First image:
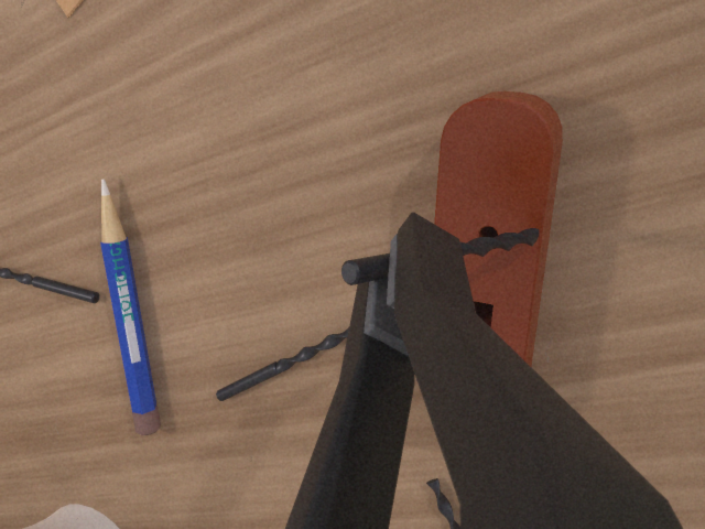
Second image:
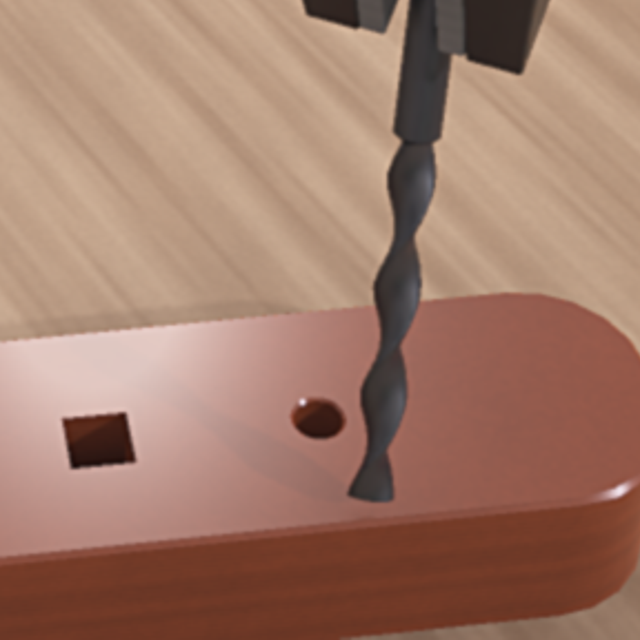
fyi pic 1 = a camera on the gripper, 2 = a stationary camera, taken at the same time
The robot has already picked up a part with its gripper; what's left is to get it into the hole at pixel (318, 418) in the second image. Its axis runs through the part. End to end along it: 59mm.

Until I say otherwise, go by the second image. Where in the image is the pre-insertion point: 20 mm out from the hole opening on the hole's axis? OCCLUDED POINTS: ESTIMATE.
(334, 256)
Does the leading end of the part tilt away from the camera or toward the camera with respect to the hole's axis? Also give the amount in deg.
21.2° toward
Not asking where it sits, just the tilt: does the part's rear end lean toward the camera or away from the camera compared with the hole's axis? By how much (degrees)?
21.2° away
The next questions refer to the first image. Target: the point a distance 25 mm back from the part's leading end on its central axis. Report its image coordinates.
(470, 249)
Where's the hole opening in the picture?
(488, 235)
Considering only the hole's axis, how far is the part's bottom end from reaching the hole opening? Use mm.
1.8 mm
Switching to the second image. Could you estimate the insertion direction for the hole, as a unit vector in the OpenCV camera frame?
[0.03, 0.77, 0.64]
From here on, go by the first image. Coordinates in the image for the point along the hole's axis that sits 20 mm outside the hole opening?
(465, 264)
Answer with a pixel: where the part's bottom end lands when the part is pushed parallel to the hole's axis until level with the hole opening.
(535, 234)
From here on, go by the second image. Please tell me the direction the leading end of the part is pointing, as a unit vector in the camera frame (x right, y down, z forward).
[-0.06, 0.94, 0.33]
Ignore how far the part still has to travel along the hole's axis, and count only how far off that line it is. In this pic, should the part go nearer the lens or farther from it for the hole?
Farther
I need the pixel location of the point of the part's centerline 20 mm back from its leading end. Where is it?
(398, 278)
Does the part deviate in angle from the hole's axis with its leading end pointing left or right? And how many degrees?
0.7° left
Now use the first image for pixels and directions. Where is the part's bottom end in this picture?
(534, 236)
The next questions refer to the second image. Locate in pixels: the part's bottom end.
(370, 496)
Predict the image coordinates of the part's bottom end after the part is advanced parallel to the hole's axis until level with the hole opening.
(368, 510)
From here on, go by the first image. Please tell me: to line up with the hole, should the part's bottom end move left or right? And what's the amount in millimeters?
10.3 mm left
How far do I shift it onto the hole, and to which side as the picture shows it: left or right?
10.3 mm to the left
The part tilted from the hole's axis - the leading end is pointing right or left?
right
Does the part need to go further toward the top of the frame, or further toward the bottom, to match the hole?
Further toward the bottom
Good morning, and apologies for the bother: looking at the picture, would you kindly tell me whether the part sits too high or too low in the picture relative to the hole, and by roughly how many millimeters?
Too high, by 1.6 mm
